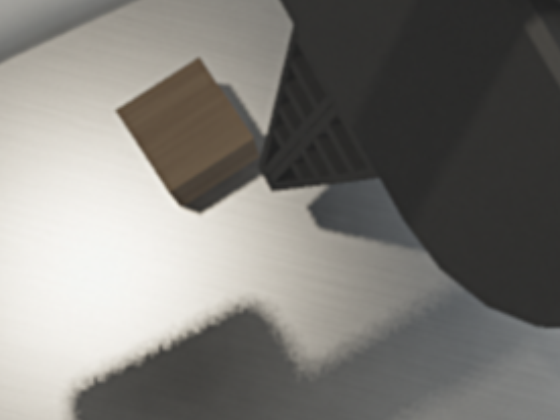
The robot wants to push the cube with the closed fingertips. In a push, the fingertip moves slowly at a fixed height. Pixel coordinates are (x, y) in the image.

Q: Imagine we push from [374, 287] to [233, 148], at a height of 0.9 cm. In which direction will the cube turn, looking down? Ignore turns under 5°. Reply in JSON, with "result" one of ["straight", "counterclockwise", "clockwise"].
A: {"result": "counterclockwise"}
